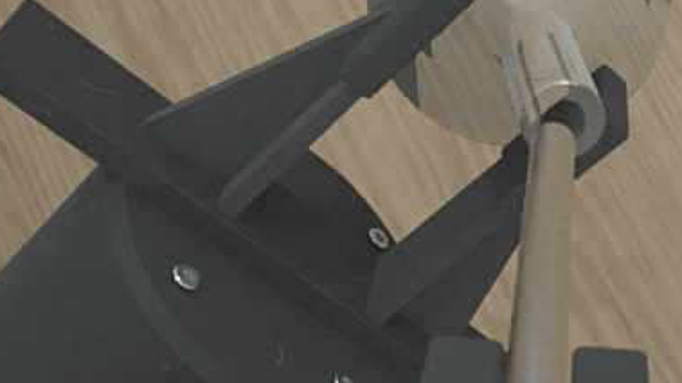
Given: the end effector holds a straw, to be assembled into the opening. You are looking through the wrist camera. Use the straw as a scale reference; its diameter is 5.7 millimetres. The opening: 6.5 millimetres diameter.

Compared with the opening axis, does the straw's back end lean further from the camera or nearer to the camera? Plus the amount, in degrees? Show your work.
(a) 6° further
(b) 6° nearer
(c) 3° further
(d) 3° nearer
Tip at [553, 143]
50 mm back along its center line: [538, 355]
If it were straight, that would be at [622, 359]
The difference has a component of 26.5 px nearer to the camera
At about 8.76 px/mm, that's 26.5 / 8.76 = 3.0 mm
Its back end leans asin(3.0 / 50) = 3° that way, so its tip points further from the camera
Answer: d
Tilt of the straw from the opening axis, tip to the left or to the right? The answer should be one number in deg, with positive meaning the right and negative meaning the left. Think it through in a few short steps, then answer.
Tip at [553, 143]
50 mm back along its center line: [538, 355]
If it were straight, that would be at [622, 359]
The difference has a component of 77.8 px to the left
At about 10.7 px/mm, that's 77.8 / 10.7 = 7.3 mm
Its back end leans asin(7.3 / 50) = 8° that way, so its tip points to the right
Answer: 8
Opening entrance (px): [563, 122]
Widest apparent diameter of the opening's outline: 47 px
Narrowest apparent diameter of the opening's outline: 43 px
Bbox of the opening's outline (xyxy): [539, 100, 586, 143]
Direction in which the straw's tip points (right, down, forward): [0.05, -0.48, 0.88]
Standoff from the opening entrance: 7.1 mm
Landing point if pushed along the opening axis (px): [546, 121]
